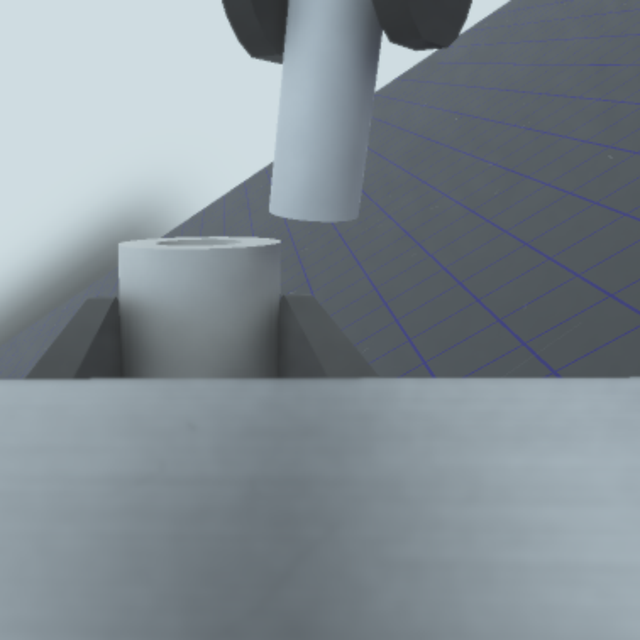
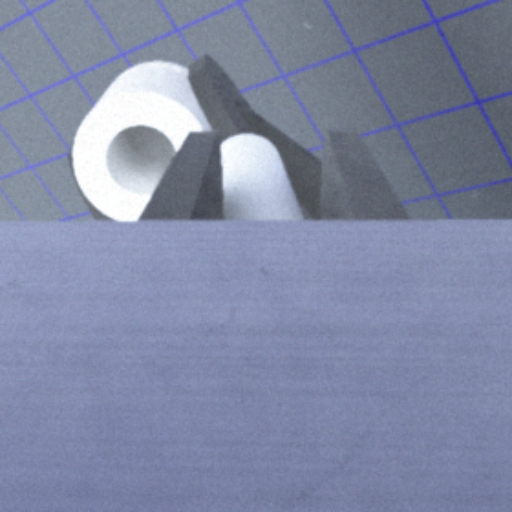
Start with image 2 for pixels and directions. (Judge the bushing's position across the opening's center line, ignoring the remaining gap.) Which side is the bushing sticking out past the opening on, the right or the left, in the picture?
right

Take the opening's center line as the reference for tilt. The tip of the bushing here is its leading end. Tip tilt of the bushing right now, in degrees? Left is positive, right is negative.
+8°

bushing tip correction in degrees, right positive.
8

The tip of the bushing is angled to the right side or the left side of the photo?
It is angled to the left side.

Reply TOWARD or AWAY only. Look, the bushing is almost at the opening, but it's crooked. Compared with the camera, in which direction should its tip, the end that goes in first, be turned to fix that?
AWAY

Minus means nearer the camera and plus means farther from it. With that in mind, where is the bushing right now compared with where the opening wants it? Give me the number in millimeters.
-3.8 mm

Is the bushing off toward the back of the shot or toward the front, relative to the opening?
Toward the front
